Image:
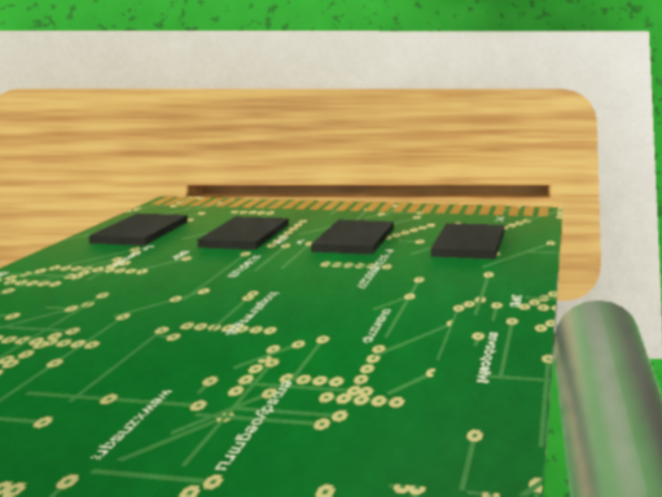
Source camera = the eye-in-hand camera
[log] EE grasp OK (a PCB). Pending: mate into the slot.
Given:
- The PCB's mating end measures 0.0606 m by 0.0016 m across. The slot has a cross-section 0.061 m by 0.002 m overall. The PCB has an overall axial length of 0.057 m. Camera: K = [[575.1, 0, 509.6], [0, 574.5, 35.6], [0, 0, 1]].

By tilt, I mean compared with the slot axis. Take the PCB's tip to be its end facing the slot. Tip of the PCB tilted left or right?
Right
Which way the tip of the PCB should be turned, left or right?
It should be turned to the left.
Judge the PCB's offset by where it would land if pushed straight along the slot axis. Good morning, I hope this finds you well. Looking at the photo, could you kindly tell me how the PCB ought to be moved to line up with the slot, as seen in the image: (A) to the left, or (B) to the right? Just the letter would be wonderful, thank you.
A
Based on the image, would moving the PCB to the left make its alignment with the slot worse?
No
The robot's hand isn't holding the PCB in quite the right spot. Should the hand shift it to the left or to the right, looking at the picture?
It should shift it to the left.
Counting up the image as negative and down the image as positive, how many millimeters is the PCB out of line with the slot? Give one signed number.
+1 mm
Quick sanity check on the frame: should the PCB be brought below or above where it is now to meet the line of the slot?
Above
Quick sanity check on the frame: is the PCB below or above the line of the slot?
Below
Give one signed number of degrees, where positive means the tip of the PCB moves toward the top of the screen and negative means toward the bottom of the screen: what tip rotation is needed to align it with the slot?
-13
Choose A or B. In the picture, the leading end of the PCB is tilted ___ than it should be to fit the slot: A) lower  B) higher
B
